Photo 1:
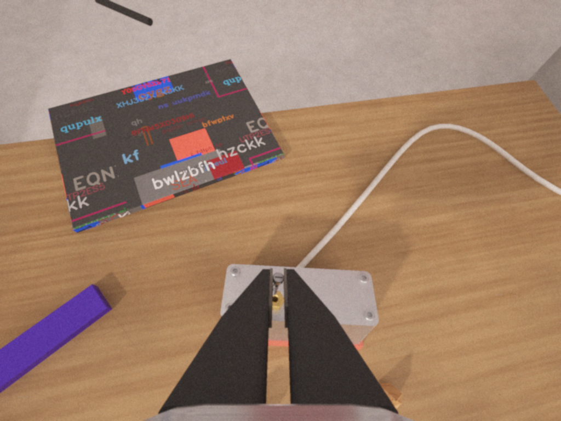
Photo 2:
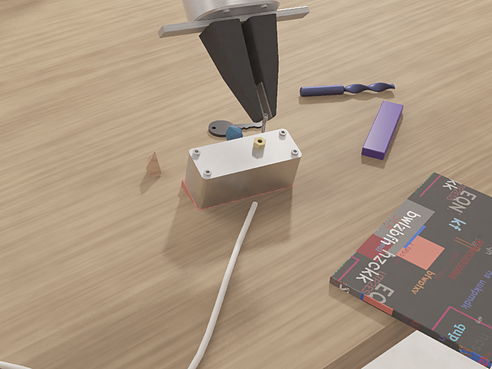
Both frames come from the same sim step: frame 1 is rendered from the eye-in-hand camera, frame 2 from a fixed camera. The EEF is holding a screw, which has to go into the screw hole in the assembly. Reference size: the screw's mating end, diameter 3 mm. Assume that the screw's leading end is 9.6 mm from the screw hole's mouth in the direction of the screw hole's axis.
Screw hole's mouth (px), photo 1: [275, 298]
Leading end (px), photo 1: [273, 292]
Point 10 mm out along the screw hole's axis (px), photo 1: [275, 291]
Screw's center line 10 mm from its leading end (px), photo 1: [276, 285]
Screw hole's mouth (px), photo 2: [260, 140]
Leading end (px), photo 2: [262, 131]
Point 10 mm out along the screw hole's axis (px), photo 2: [262, 132]
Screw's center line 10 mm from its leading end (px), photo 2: [264, 123]
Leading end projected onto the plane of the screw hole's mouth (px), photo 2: [260, 140]
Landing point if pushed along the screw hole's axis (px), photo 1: [273, 299]
